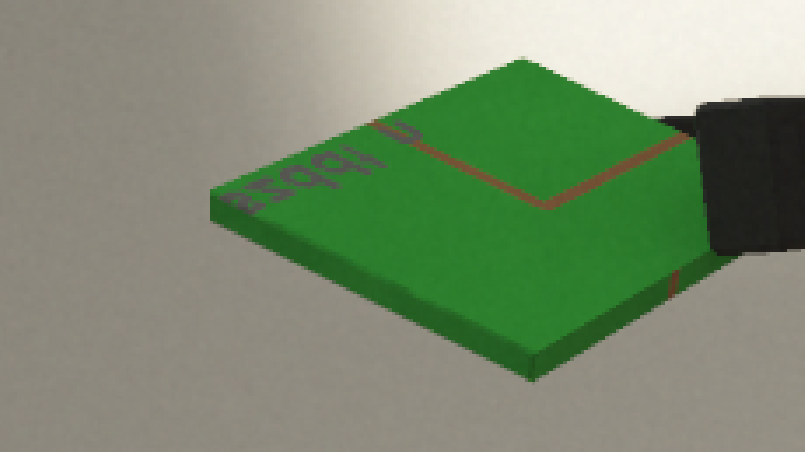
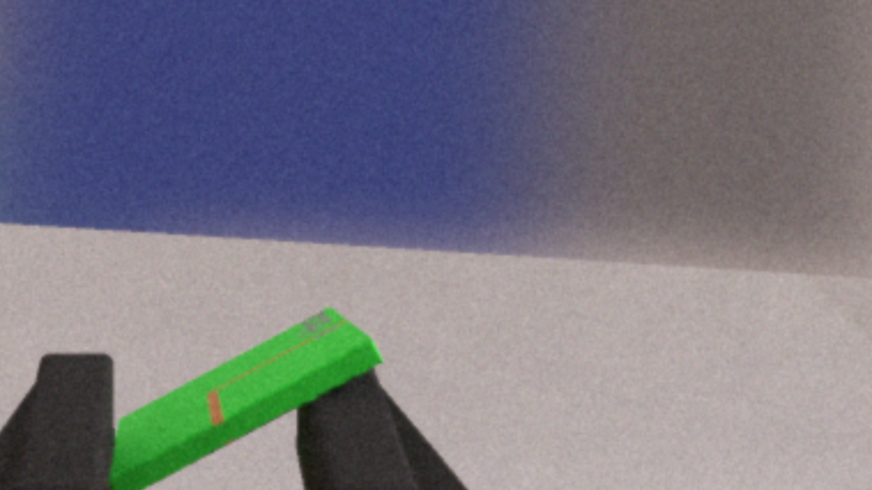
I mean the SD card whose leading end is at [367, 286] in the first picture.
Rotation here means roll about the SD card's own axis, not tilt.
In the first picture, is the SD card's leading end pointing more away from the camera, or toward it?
Toward

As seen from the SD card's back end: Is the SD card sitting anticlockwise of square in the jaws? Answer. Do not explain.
Yes

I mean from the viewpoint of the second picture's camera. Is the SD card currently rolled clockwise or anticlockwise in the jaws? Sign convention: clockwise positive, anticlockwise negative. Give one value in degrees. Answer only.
-28
